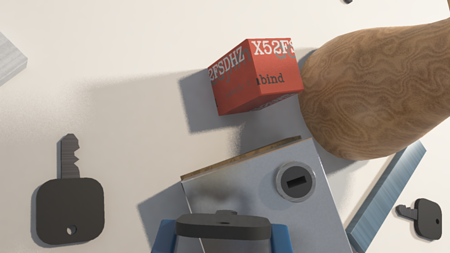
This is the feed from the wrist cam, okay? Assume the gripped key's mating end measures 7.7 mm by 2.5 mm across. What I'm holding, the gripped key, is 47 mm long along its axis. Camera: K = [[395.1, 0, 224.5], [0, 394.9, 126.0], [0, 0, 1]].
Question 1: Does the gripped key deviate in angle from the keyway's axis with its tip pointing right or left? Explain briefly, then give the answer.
Tip at (227, 213)
30 mm back along its center line: (224, 223)
If it were straight, that would be at (231, 227)
The difference has a component of 7.6 px left
At about 3.25 px/mm, that's 7.6 / 3.25 = 2.3 mm
Its back end leans asin(2.3 / 30) = 4° that way, so its tip points right
=> right
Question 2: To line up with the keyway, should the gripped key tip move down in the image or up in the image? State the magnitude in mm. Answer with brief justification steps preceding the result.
Tip at (227, 213), keyway at (296, 182)
Gap along the axis ≈ 15.5 mm
Pushed straight in, it lands at (225, 207)
Its miss has a component of 25.4 px down in the image
Scale that way ≈ 2.38 px/mm
Offset = 25.4 / 2.38 = 10.7 mm
=> up, 10.7 mm
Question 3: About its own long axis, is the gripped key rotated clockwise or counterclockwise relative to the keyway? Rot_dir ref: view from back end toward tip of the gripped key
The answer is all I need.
clockwise
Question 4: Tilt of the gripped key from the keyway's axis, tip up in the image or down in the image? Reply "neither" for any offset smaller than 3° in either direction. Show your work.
Tip at (227, 213)
30 mm back along its center line: (224, 223)
If it were straight, that would be at (231, 227)
The difference has a component of 3.8 px up in the image
At about 3.3 px/mm, that's 3.8 / 3.3 = 1.2 mm
Its back end leans asin(1.2 / 30) = 2° that way, so its tip points down in the image
=> neither
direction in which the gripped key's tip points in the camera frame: [0.04, 0.11, 0.99]
